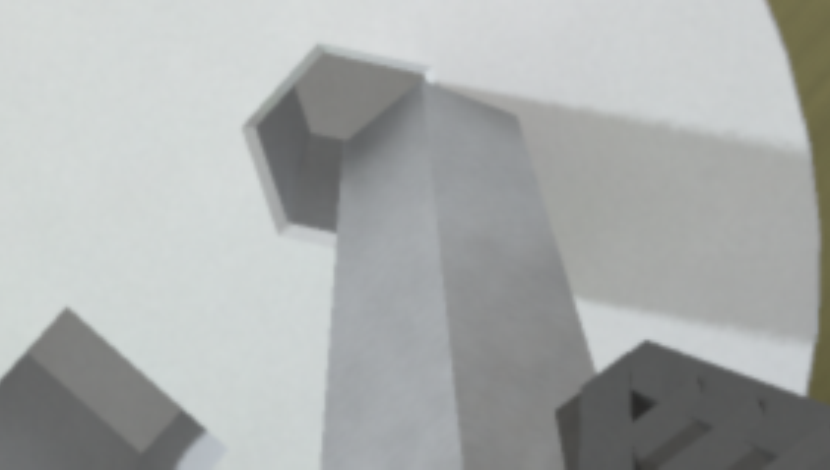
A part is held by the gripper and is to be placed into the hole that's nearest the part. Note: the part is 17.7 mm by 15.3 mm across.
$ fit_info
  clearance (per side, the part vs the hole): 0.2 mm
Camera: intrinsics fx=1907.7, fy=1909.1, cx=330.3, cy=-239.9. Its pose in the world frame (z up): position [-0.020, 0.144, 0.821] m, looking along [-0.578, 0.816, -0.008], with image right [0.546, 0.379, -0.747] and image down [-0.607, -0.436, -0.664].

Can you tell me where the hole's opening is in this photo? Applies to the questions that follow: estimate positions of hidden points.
(355, 152)
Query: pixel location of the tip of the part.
(438, 179)
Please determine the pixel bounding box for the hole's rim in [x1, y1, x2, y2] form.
[258, 57, 452, 245]
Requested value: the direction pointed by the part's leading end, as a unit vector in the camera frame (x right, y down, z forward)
[0.02, -0.05, 1.00]
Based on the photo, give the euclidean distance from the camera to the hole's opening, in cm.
17.0 cm
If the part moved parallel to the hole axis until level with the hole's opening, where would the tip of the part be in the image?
(438, 177)
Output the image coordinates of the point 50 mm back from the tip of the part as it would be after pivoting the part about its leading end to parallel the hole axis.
(436, 423)
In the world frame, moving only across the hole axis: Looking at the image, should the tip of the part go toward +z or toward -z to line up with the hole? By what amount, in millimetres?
+z, 7 mm
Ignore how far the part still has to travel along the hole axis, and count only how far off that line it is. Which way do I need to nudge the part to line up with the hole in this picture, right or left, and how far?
Left, 7 mm
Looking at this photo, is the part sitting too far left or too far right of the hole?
It's sitting too far right.
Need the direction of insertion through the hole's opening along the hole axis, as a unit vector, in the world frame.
[-0.49, 0.87, 0.00]
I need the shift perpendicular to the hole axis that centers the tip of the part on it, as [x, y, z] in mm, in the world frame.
[-2.8, -1.6, 6.9]
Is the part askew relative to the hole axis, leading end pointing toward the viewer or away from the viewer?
away
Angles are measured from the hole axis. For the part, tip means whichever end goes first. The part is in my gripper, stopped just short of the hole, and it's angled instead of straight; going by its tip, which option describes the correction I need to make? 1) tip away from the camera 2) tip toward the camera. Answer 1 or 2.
2
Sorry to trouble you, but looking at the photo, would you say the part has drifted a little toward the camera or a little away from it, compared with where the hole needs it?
away
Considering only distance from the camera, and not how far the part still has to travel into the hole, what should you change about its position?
Move it closer to the camera
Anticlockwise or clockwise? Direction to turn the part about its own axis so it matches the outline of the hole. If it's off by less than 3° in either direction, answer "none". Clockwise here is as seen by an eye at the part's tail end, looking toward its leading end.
anticlockwise
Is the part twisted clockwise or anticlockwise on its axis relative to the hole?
clockwise
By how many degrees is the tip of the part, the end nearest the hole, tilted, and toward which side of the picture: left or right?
1.9° to the left
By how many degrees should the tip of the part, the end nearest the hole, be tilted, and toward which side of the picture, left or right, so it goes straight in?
1.9° to the right
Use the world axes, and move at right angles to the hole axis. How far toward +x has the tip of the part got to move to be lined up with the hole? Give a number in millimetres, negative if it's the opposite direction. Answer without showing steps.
-3
